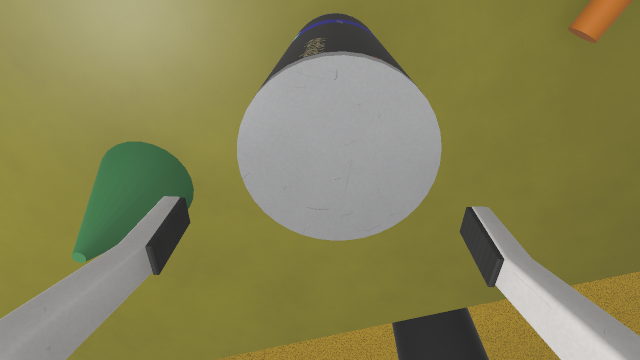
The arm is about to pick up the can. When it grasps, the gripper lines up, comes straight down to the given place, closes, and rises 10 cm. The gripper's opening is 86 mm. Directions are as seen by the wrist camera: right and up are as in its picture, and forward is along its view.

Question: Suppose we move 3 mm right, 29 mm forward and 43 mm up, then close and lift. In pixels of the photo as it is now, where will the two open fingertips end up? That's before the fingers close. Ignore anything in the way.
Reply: (224, 94) and (441, 100)

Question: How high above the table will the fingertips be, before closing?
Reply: 80 mm

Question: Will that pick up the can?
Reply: Yes
